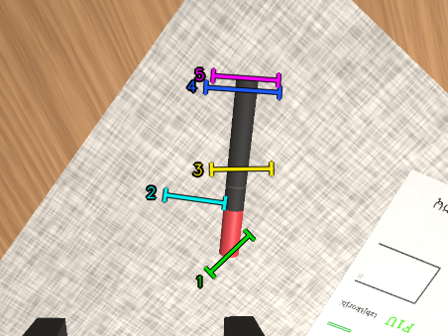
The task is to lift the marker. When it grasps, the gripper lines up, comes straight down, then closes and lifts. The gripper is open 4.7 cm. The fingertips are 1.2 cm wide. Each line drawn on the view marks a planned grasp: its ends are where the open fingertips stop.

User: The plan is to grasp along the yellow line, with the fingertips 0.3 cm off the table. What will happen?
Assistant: It's held firmly, and lifts cleanly.
